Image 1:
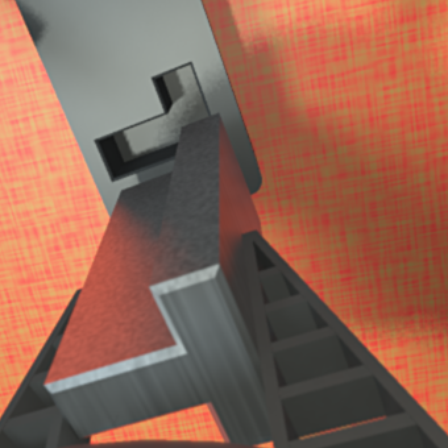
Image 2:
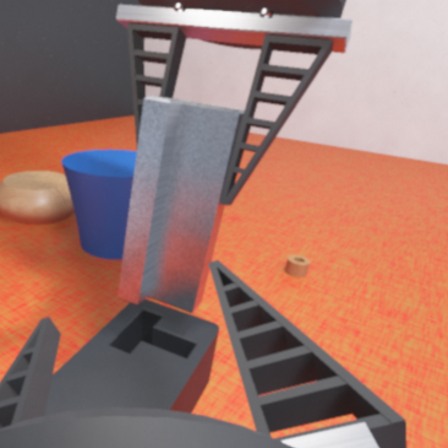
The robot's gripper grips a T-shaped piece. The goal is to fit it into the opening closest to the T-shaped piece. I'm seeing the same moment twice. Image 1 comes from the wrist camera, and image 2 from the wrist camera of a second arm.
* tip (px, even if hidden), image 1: (184, 187)
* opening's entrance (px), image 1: (157, 141)
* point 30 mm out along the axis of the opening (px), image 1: (146, 161)
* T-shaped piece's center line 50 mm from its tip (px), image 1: (172, 269)
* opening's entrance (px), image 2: (158, 336)
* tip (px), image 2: (164, 297)
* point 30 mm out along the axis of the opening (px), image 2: (163, 284)
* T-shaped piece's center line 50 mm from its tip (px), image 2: (183, 201)
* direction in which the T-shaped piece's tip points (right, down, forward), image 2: [-0.13, 0.89, 0.43]
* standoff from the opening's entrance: 13.8 mm
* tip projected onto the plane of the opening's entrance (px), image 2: (162, 319)
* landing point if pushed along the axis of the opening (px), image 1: (186, 176)
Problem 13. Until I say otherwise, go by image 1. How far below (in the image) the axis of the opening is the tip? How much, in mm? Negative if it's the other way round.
11.2
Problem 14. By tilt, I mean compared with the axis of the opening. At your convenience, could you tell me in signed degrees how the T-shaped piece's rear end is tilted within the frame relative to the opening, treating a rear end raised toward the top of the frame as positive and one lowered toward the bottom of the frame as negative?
-6.4°
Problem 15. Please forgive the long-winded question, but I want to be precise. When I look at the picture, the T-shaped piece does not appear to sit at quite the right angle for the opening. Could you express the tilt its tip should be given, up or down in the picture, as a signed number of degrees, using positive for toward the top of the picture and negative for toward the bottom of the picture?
-6.4°
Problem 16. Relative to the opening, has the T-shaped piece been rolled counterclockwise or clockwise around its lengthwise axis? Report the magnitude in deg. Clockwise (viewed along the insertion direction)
counterclockwise, 0.8°
